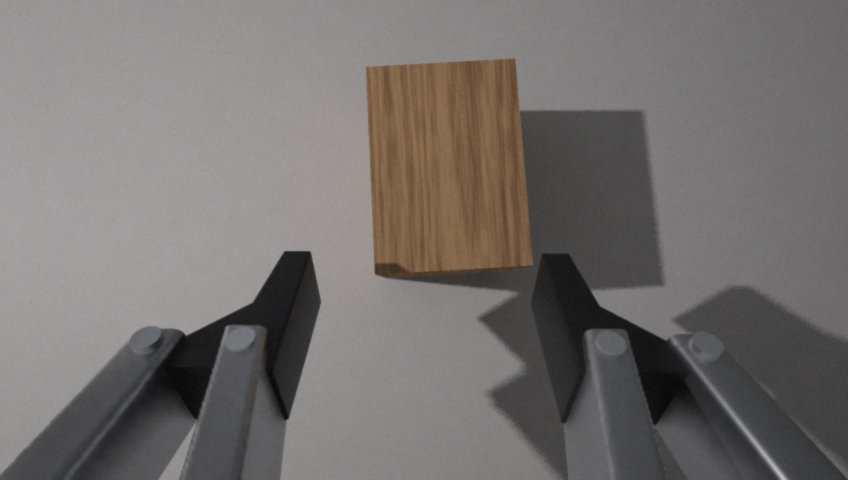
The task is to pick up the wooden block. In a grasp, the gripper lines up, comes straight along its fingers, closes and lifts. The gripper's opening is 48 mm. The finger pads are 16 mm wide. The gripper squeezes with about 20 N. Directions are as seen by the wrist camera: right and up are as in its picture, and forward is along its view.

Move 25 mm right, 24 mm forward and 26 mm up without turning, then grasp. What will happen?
A finger hits the wooden block on the way in.

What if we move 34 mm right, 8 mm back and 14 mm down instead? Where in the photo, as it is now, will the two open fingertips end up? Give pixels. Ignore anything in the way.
[476, 350] and [716, 353]
